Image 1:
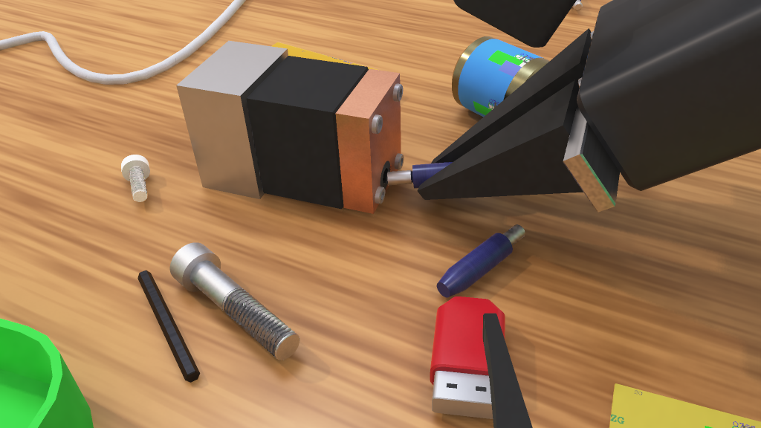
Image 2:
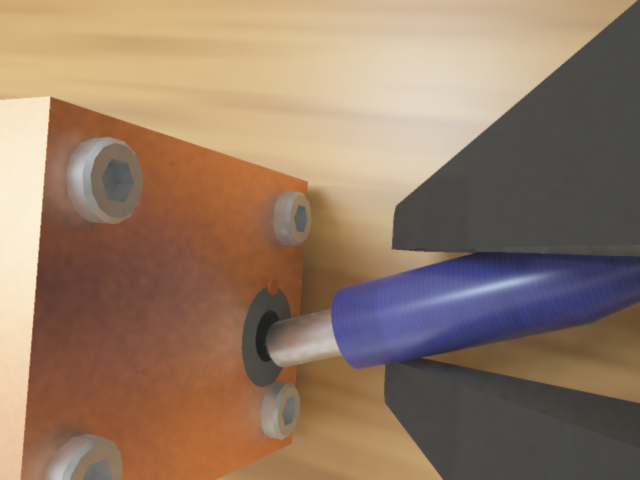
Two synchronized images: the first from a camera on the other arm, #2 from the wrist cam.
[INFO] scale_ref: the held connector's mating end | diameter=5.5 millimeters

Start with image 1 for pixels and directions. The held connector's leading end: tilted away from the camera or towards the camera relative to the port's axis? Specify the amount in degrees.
Towards, 9.9 degrees

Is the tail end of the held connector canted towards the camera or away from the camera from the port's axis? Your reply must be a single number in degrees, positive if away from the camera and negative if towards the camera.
9.9

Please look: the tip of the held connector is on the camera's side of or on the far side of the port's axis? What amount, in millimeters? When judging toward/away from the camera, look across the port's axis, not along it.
Camera's side, 1 mm

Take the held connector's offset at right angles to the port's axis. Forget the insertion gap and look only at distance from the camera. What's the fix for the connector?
Move it away from the camera.

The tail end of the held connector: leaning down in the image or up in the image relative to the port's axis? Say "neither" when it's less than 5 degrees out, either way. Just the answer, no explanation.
Up

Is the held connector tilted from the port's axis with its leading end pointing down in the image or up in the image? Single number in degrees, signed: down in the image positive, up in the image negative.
14.9
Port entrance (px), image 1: (385,175)
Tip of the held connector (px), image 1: (386,178)
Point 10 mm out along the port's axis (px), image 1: (409,180)
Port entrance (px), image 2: (268,335)
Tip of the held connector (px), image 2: (275,345)
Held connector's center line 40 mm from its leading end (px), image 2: (622,266)
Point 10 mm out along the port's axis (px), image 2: (344,344)
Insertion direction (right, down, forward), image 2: [-0.91, -0.04, 0.42]
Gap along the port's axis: 1 mm
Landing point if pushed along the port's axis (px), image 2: (269,345)
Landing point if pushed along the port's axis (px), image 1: (384,178)

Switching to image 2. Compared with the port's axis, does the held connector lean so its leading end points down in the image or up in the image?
Down

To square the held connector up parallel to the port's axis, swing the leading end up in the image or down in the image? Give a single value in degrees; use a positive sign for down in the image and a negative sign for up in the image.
-16.0
